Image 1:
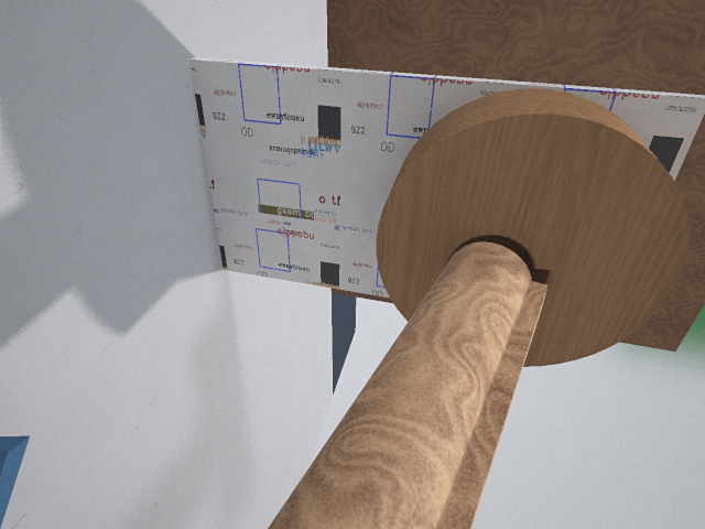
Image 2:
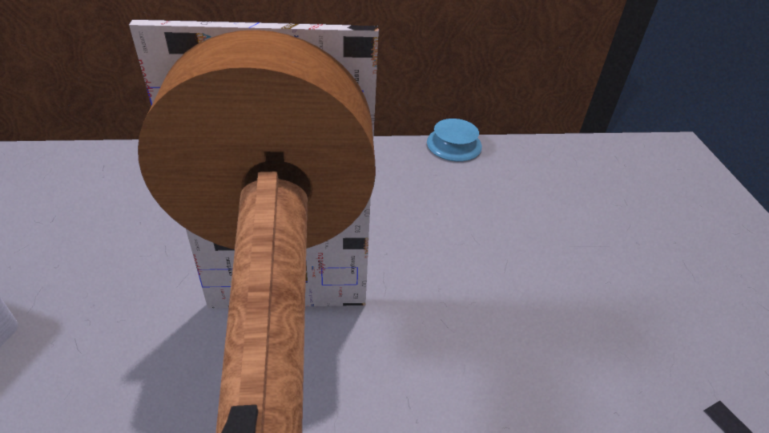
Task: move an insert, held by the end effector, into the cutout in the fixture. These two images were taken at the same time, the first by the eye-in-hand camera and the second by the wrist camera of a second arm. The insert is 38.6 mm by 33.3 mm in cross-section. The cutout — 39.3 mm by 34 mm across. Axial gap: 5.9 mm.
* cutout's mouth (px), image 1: x=490, y=272
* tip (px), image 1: x=488, y=278
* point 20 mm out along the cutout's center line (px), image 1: x=490, y=301
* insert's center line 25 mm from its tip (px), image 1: x=470, y=313
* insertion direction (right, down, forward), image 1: [0.24, -0.53, 0.81]
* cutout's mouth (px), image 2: x=277, y=188
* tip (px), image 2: x=274, y=197
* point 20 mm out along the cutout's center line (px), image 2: x=274, y=214
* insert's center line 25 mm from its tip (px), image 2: x=271, y=240
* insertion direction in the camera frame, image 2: [-0.07, -0.68, 0.73]
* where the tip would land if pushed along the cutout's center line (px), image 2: x=275, y=189
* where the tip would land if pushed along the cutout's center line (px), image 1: x=488, y=270

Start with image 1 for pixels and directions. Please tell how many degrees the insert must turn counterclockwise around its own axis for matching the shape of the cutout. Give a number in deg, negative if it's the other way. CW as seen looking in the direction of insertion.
-2.3

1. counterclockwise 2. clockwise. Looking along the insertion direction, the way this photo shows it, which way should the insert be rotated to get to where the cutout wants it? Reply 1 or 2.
2

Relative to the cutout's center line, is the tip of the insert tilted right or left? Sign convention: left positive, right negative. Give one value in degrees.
-14.6

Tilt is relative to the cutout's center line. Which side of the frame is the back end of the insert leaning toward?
Left

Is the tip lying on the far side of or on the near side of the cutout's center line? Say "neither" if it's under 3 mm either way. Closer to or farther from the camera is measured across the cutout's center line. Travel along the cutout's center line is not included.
neither

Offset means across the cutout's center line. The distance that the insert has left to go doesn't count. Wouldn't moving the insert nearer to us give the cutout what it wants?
No

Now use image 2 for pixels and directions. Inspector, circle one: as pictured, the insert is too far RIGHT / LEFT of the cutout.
Left

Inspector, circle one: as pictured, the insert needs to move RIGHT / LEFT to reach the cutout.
Right
